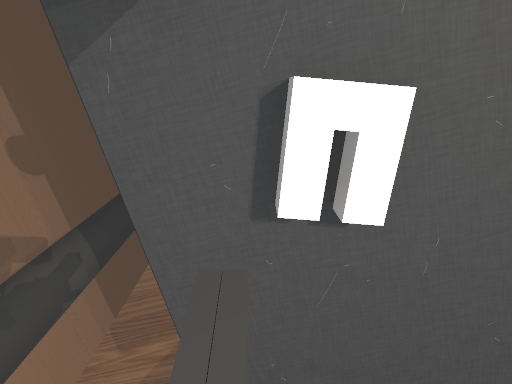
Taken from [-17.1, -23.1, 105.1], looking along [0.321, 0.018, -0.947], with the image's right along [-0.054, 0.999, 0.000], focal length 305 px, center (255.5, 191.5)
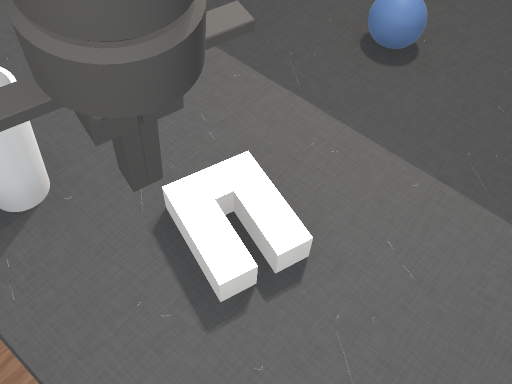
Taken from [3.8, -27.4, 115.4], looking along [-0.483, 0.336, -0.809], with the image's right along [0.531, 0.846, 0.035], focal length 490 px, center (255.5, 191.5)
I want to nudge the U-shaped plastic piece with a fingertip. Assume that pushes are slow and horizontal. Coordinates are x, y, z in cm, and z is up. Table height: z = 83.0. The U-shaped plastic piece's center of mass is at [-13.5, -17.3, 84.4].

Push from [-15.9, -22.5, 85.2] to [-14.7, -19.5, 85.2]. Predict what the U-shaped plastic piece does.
It slides along with almost no turn.
